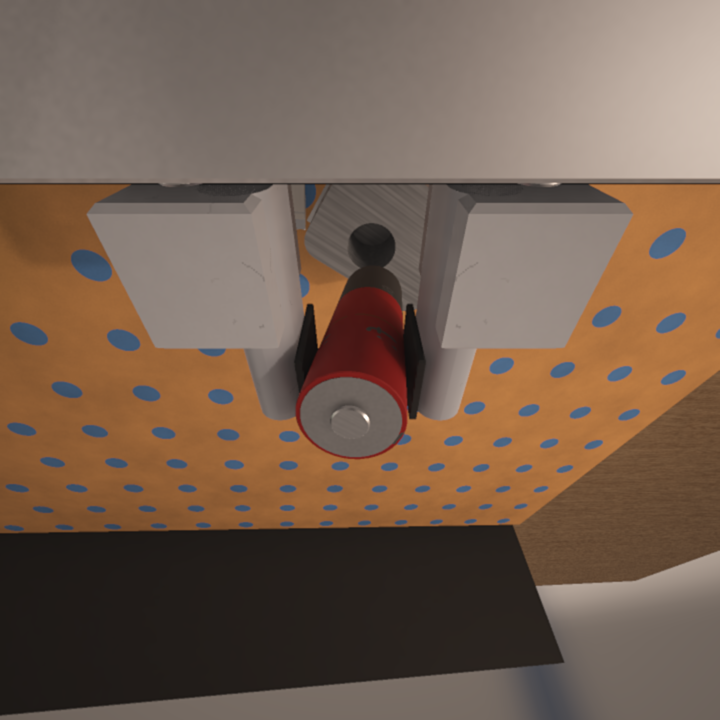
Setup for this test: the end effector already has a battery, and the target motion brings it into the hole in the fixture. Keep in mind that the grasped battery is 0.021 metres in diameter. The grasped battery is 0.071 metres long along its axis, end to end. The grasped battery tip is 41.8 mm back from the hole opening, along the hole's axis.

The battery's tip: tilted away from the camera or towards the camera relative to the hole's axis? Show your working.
Tip at (372, 294)
50 mm back along its center line: (360, 364)
If it were straight, that would be at (370, 393)
The difference has a component of 25.9 px towards the camera
At about 2.97 px/mm, that's 25.9 / 2.97 = 8.7 mm
Its rear end leans asin(8.7 / 50) = 10° that way, so its tip points away from the camera
So: away
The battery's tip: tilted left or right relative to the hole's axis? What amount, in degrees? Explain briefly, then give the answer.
Tip at (372, 294)
50 mm back along its center line: (360, 364)
If it were straight, that would be at (370, 393)
The difference has a component of 11.0 px left
At about 4.11 px/mm, that's 11.0 / 4.11 = 2.7 mm
Its rear end leans asin(2.7 / 50) = 3° that way, so its tip points right
So: 3° right
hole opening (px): (371, 247)
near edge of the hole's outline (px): (372, 223)
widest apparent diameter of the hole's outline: 48 px
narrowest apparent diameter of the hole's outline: 47 px
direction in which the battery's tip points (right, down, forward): [0.09, -0.50, 0.86]
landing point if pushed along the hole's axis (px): (373, 248)
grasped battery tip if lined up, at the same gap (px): (369, 293)
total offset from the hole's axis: 1.2 mm
